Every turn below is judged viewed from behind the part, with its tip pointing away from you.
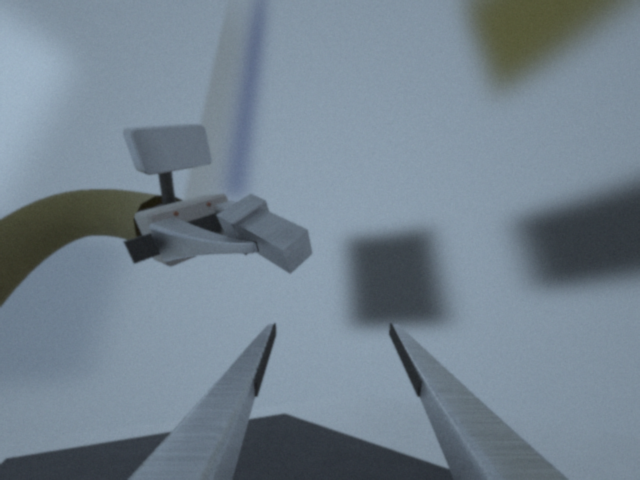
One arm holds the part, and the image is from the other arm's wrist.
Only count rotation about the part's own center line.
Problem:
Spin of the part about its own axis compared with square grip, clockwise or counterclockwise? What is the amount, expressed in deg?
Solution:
Clockwise, 15°
